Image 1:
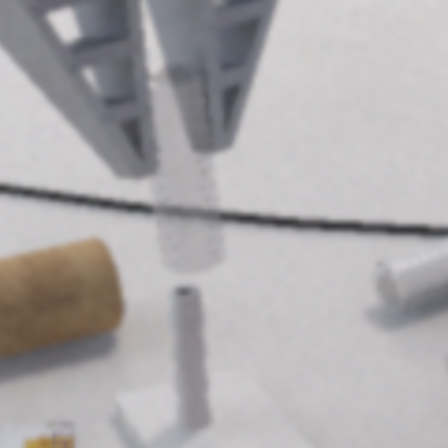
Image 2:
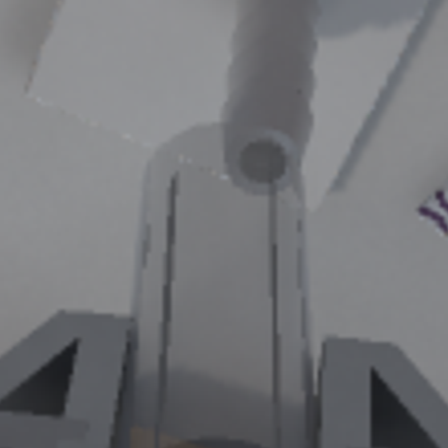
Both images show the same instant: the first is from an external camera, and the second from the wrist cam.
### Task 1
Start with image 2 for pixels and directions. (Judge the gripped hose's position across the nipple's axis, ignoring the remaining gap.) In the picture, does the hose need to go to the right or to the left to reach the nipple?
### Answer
It needs to go to the right.
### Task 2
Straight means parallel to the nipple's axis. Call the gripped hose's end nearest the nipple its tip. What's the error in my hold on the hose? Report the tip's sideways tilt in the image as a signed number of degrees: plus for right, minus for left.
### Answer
-3°
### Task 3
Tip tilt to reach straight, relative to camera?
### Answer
3° away from the camera.
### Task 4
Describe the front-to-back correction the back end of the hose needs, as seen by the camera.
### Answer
Leaning toward the camera
